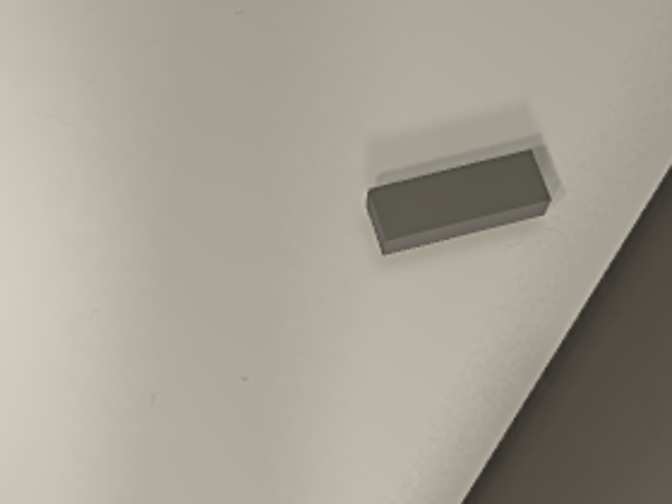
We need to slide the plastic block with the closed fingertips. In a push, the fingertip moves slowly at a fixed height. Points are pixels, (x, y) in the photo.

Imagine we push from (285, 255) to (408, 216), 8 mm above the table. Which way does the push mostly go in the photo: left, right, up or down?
right

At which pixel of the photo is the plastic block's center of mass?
(457, 202)

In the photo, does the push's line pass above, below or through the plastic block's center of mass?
Through it

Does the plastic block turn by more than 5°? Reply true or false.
false
